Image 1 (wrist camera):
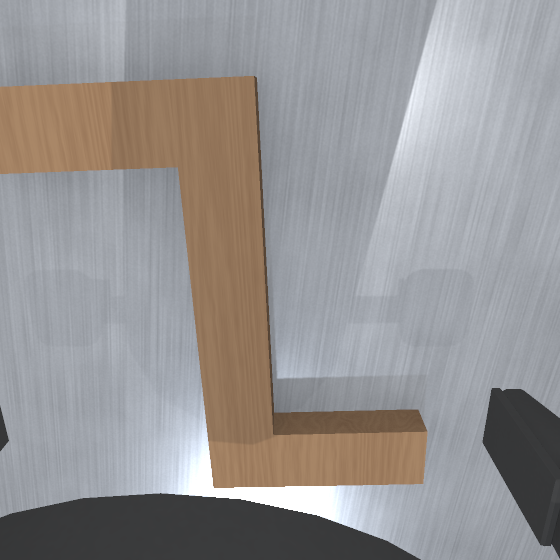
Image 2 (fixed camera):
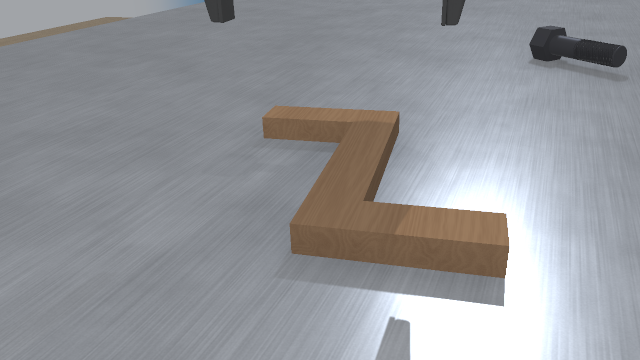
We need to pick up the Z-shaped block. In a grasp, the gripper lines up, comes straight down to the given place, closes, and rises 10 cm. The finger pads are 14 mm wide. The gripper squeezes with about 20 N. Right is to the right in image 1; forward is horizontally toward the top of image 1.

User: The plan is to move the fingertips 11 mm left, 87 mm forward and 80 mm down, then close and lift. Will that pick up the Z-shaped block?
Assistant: No

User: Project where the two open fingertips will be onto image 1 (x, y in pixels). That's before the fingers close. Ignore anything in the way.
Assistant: (53, 24) and (393, 21)

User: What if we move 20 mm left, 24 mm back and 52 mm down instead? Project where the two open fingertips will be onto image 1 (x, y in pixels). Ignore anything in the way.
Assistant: (43, 379) and (356, 380)
